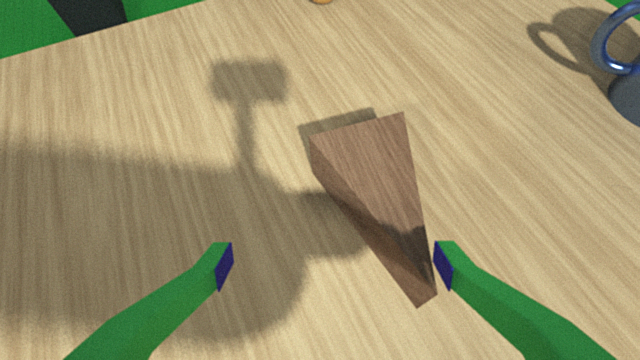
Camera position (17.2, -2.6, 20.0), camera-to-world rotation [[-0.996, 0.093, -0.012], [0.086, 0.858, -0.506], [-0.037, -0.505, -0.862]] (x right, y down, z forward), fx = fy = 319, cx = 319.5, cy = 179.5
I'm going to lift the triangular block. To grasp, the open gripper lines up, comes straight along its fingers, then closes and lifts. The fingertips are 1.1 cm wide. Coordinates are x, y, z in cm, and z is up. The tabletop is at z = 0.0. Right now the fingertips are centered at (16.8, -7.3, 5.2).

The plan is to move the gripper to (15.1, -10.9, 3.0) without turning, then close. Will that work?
Yes

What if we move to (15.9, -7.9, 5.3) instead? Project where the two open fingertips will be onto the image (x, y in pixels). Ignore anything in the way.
(251, 237) and (447, 235)

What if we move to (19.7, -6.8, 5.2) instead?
(169, 268) and (372, 267)
